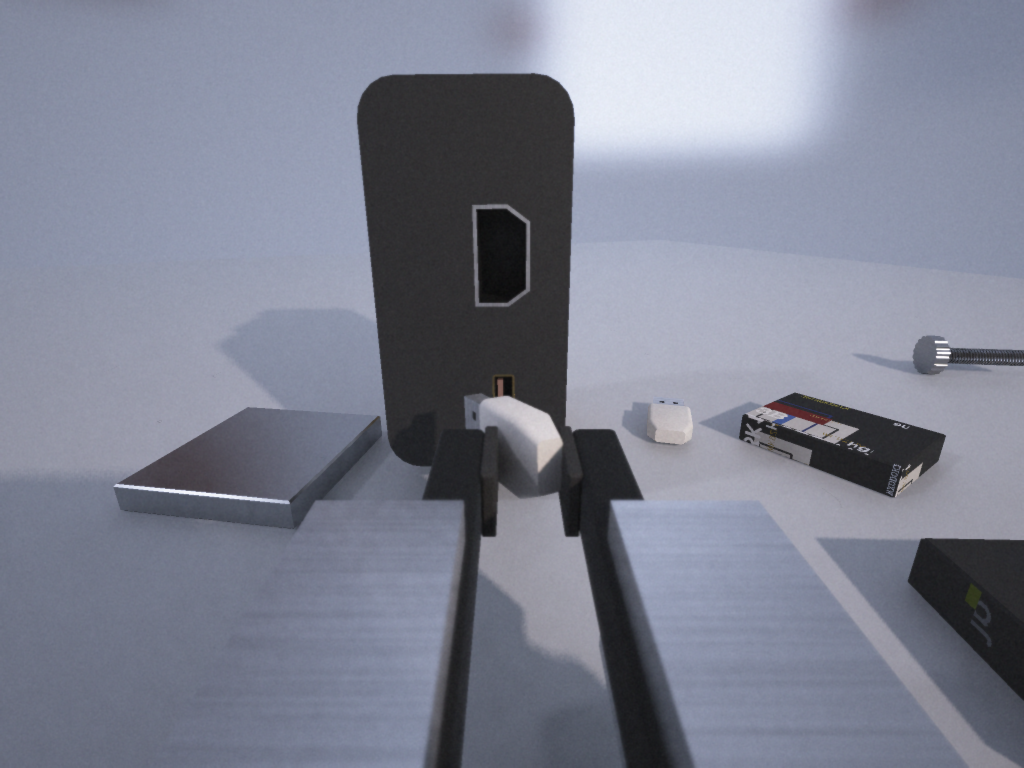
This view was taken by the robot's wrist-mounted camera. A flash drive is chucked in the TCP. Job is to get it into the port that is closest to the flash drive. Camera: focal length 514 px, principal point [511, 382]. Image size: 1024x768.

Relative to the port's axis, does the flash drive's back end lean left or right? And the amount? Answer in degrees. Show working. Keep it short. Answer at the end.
Tip at [474, 419]
30 mm back along its center line: [539, 460]
If it were straight, that would be at [462, 488]
The difference has a component of 74.2 px right
At about 5.6 px/mm, that's 74.2 / 5.6 = 13.3 mm
Its back end leans asin(13.3 / 30) = 26° that way, so its tip points left
So: right, 26°
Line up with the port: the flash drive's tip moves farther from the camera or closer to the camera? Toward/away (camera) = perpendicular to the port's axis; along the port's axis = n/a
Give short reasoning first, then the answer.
Tip at [474, 419], port at [503, 398]
Gap along the axis ≈ 18.4 mm
Pushed straight in, it lands at [478, 391]
Its miss has a component of 4.3 px closer to the camera
Scale that way ≈ 3.51 px/mm
Offset = 4.3 / 3.51 = 1.2 mm
So: farther
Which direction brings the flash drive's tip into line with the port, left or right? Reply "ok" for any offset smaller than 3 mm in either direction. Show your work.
Tip at [474, 419], port at [503, 398]
Gap along the axis ≈ 18.4 mm
Pushed straight in, it lands at [478, 391]
Its miss has a component of 25.6 px left
Scale that way ≈ 3.77 px/mm
Offset = 25.6 / 3.77 = 6.8 mm
So: right
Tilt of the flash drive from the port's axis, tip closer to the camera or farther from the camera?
farther
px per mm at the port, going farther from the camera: 3.5
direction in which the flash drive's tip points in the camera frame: [-0.46, -0.18, 0.87]
